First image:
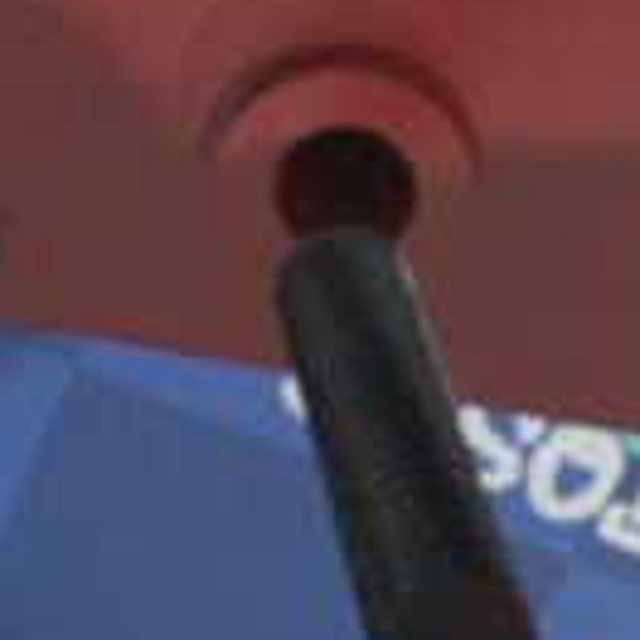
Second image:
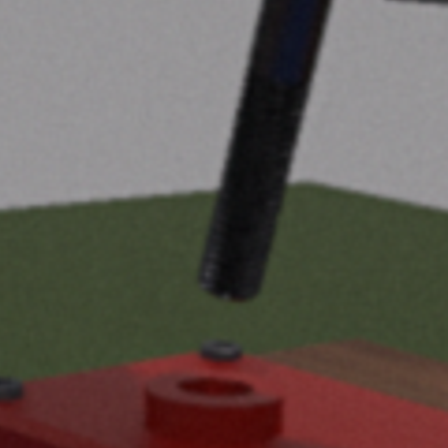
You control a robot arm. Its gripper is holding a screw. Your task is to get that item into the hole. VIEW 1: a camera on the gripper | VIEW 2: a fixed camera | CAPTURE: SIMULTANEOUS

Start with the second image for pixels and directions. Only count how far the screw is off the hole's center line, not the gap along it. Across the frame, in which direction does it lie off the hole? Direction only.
right
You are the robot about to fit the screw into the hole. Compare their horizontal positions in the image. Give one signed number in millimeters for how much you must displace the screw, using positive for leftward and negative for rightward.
+0.9 mm
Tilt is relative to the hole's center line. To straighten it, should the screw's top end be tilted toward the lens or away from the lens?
Away from the lens, 18 degrees.
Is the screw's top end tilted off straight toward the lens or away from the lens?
Toward the lens, 18 degrees.
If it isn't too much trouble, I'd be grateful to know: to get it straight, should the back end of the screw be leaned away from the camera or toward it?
Away
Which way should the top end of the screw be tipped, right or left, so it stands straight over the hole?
It should be tipped left.
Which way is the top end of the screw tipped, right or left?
It's tipped right.
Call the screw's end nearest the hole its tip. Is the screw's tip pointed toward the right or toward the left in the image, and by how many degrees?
Toward the left, 9°
